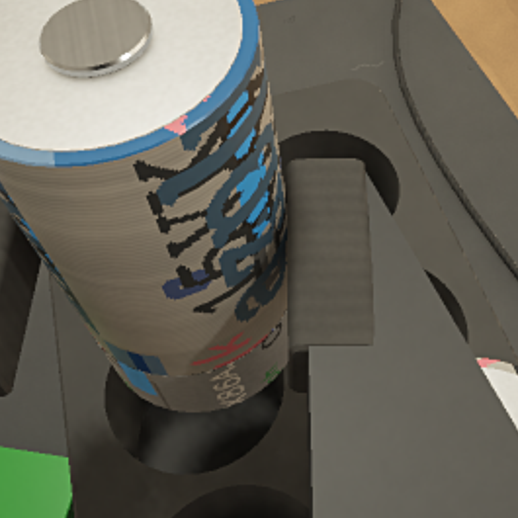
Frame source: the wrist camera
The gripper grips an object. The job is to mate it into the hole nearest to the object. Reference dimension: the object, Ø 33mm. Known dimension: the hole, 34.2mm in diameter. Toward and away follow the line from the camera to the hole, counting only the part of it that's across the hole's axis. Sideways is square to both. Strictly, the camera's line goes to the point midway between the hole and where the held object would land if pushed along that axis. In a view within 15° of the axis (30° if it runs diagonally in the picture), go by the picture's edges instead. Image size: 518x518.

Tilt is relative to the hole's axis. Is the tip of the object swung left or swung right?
It's swung right.
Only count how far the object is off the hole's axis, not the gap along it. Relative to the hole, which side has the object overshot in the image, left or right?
Right
